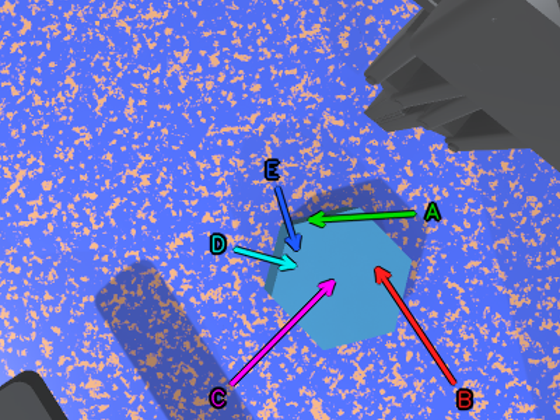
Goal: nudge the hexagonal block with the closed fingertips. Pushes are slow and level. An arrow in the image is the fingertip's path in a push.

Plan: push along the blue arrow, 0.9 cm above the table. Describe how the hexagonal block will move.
It slides, and turns counterclockwise by about 20° (seen from above).
